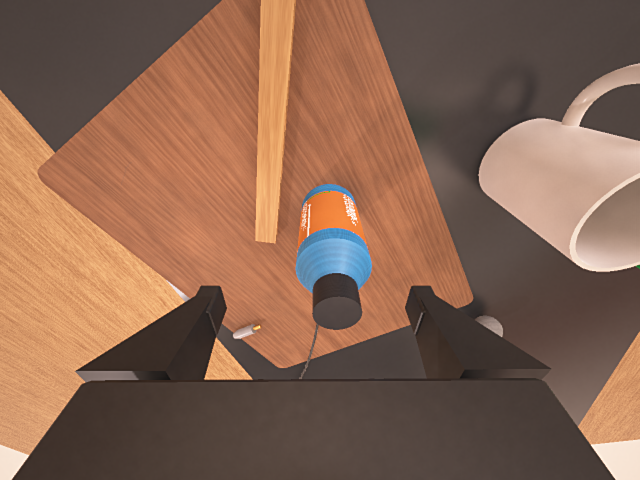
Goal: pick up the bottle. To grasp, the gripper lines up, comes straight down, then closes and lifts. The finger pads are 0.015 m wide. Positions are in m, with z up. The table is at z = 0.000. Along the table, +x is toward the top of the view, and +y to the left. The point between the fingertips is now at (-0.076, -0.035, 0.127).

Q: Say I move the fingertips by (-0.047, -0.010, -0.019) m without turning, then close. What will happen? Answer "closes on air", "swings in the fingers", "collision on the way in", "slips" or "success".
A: closes on air

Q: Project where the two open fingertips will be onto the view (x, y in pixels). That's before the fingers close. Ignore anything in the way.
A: (262, 325) and (401, 324)

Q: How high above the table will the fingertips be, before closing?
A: 0.108 m
